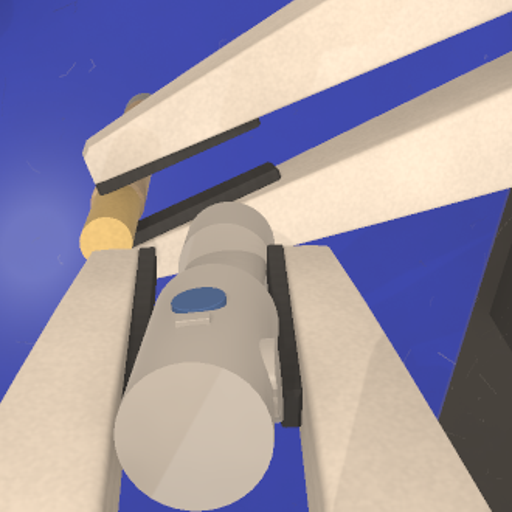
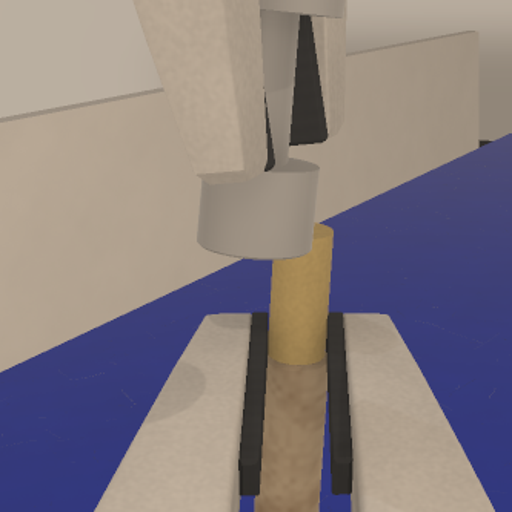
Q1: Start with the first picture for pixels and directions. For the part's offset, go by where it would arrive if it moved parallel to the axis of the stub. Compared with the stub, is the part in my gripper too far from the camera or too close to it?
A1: It's too close to the camera.
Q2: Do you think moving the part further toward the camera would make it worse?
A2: Yes
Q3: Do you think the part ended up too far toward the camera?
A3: Yes
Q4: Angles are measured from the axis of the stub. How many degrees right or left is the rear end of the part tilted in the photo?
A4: 5° left.
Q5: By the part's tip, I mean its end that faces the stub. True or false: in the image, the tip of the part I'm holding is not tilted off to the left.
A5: True
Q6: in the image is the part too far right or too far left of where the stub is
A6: too far right
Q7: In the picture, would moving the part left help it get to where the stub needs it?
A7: Yes
